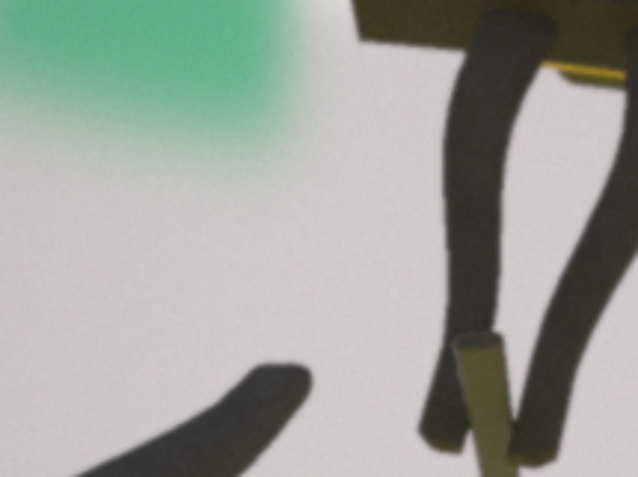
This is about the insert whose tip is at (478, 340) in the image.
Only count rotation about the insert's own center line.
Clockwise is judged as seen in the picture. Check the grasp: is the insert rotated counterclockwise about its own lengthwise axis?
Yes

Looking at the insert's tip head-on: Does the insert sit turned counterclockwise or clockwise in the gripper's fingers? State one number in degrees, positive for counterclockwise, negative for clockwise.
18

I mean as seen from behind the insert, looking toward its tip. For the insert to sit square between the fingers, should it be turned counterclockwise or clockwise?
Counterclockwise

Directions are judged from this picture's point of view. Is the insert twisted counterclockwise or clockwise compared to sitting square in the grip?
Counterclockwise
